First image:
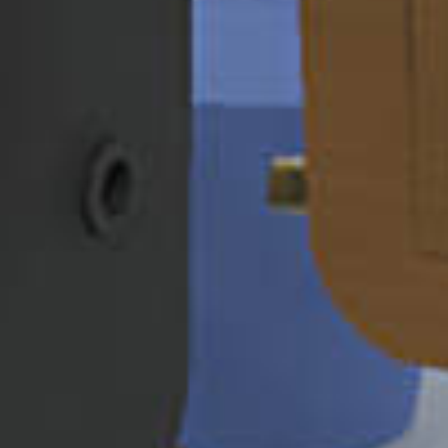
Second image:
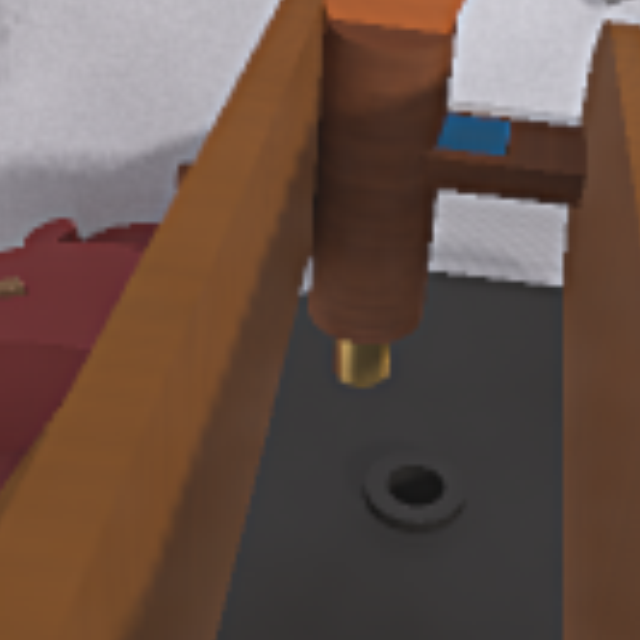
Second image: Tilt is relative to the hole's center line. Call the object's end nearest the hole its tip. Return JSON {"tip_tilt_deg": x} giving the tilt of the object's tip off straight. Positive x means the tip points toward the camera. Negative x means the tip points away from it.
{"tip_tilt_deg": -3}
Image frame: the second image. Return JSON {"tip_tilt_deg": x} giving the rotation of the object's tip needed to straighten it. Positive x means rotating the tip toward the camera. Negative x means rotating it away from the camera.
{"tip_tilt_deg": 3}
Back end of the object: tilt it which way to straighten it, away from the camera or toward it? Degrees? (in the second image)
Away from the camera, 3°
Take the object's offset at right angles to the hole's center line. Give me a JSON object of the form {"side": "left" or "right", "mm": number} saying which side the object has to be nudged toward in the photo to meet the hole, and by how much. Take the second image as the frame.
{"side": "right", "mm": 4.8}
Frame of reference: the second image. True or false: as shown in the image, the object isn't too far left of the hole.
False
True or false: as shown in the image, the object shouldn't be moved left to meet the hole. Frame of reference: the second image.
True
